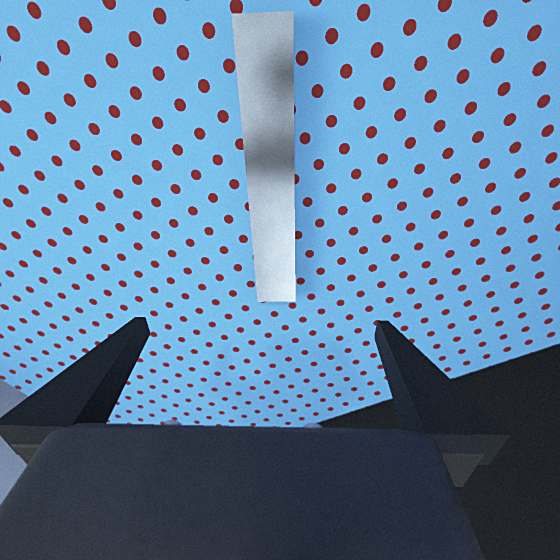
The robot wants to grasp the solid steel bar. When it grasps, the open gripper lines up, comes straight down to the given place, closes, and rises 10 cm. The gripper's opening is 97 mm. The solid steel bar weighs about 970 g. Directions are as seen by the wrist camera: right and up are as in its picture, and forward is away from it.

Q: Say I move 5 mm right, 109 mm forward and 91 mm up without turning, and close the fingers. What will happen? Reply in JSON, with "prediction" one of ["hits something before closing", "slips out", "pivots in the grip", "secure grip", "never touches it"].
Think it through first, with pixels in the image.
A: Open fingertips: (214, 188) and (338, 189)
Their height above the table: 8 mm
Way in: clear.
The fingers overlap it by 9 mm from their tips.
Width at the pads: 35 mm
Once gripped, the pads press on it head-on.
Weight: about 970 g
Center of mass: (271, 188), 0 mm horizontally from the middle of where it's gripped
The pads can hold that.
Answer: {"prediction": "secure grip"}
